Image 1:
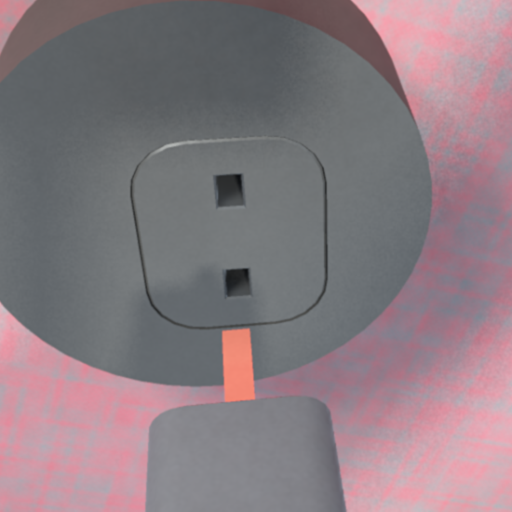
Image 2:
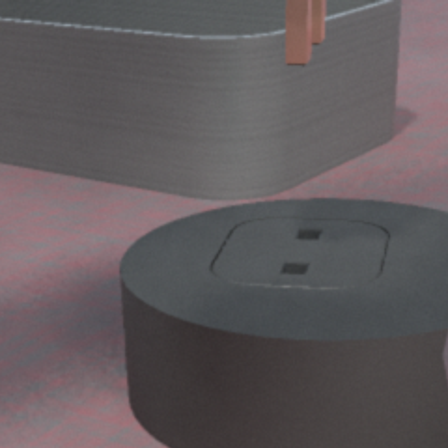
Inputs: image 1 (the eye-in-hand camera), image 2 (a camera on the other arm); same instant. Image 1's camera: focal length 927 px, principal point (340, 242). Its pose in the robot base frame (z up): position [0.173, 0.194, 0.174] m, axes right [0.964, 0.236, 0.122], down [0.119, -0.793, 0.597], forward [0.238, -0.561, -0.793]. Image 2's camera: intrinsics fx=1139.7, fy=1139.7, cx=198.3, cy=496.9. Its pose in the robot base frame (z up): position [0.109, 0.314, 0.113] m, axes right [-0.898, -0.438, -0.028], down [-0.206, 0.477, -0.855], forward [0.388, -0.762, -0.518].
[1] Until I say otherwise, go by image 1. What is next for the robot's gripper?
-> It's lined up and straight, so push it straight in.
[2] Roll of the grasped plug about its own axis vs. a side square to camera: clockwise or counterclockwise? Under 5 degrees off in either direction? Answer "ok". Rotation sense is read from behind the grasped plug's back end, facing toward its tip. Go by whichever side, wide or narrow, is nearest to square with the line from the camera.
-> ok
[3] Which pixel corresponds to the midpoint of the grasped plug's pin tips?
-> (241, 394)
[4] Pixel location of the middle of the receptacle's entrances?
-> (233, 239)
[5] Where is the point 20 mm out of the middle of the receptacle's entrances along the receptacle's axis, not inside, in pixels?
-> (237, 307)
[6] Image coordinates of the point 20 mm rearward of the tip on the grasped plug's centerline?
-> (248, 498)
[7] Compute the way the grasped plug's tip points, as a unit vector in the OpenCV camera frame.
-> [-0.13, -0.60, 0.79]
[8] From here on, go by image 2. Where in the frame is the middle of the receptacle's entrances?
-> (302, 250)
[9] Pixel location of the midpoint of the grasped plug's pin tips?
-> (306, 52)
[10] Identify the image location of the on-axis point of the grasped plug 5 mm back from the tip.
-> (306, 25)
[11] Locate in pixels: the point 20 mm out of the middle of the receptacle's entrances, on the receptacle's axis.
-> (304, 157)
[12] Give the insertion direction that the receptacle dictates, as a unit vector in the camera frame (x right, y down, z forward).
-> [0.03, 0.85, 0.52]
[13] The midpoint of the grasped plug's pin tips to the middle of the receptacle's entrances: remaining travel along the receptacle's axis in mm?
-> 40.7 mm
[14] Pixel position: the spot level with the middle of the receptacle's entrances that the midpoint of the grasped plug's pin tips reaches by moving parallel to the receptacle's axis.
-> (302, 250)
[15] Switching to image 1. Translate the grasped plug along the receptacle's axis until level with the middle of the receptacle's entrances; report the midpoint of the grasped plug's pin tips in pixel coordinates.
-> (233, 240)
